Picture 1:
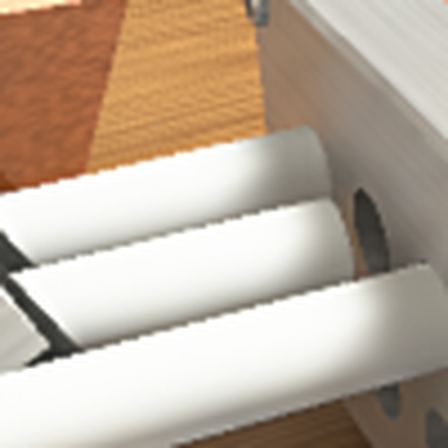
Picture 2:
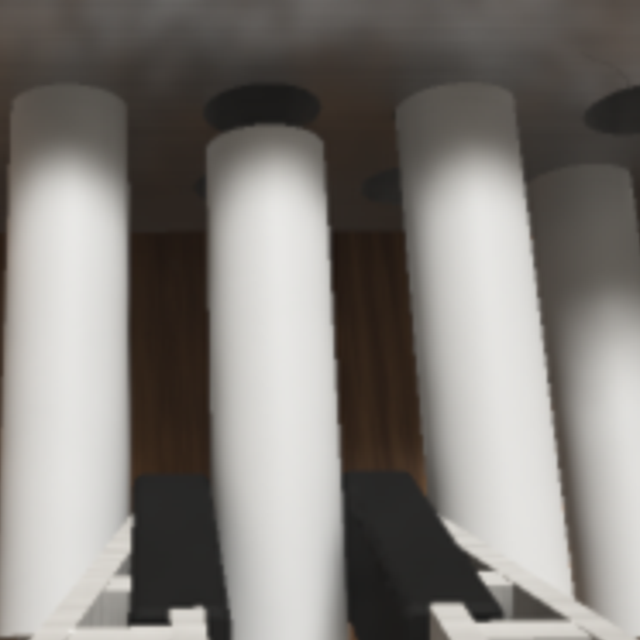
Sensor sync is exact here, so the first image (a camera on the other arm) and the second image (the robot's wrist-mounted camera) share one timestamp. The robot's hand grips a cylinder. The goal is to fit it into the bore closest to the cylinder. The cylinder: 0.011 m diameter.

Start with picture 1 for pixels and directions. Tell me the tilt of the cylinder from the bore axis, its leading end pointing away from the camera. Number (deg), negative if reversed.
0

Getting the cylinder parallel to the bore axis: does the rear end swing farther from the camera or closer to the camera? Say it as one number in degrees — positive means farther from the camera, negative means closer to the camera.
0

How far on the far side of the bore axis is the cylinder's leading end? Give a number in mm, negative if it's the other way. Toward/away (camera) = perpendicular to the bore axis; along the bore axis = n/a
-0.1

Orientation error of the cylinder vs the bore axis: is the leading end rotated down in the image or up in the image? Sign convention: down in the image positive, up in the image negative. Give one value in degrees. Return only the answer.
0

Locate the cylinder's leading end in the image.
x=336, y=246

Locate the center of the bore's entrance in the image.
x=371, y=237

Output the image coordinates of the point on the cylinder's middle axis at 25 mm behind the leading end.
x=115, y=302

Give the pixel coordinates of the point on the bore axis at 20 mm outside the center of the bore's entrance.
x=199, y=281

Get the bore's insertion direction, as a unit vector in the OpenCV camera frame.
[0.91, -0.23, 0.34]

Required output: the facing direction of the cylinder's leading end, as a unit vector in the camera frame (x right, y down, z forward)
[0.92, -0.22, 0.33]

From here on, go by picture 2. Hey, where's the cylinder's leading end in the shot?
x=264, y=150

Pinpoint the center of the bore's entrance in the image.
x=261, y=111

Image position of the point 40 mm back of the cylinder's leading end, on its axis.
x=279, y=587

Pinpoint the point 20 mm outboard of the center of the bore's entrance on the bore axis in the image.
x=270, y=311

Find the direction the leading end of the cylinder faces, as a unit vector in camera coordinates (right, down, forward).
[0.00, -0.95, 0.32]

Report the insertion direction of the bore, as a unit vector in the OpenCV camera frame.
[-0.01, -0.95, 0.32]

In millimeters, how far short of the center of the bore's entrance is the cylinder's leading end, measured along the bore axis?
4.1 mm

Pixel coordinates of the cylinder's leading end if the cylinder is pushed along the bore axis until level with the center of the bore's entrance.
x=262, y=110

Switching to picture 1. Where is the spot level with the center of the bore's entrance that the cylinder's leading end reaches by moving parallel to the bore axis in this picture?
x=371, y=237

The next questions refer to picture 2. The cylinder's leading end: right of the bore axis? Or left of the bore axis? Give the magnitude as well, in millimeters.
right, 0.1 mm
